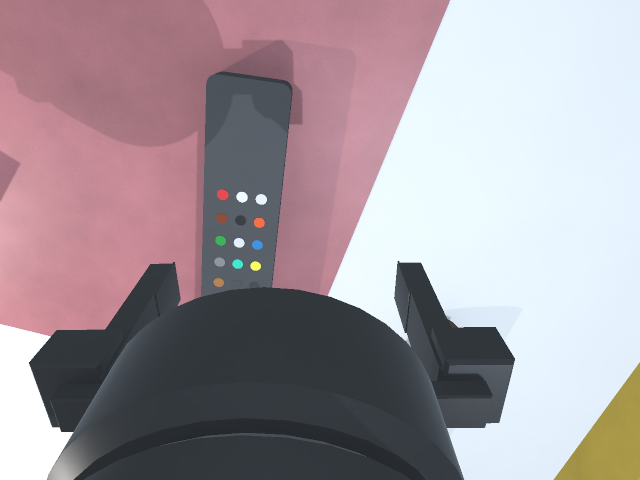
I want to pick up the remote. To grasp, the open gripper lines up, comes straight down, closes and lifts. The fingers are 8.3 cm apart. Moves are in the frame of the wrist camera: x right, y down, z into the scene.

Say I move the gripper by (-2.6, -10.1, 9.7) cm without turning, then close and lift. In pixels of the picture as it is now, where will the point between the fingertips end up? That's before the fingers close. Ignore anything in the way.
(255, 98)

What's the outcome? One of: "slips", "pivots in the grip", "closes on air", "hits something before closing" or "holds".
holds

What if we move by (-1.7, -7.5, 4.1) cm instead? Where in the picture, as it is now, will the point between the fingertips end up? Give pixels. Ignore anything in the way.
(257, 113)

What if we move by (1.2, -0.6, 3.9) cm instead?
(319, 260)
